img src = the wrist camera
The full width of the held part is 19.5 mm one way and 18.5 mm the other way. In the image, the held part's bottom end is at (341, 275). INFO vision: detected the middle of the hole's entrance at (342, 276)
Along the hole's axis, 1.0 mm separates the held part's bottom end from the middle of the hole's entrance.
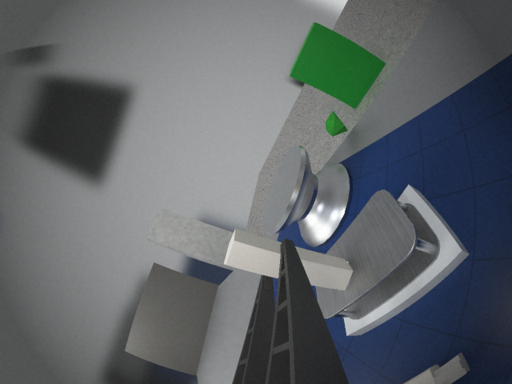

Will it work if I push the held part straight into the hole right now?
Yes. It's lined up and straight, so guide it straight in.

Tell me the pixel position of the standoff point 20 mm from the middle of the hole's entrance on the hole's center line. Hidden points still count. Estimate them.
(315, 270)

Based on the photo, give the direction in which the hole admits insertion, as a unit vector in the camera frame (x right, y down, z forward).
[0.94, 0.33, 0.13]

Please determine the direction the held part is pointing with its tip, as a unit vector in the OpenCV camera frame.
[0.94, 0.33, 0.13]

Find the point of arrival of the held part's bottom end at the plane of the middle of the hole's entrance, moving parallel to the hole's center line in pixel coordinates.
(342, 276)
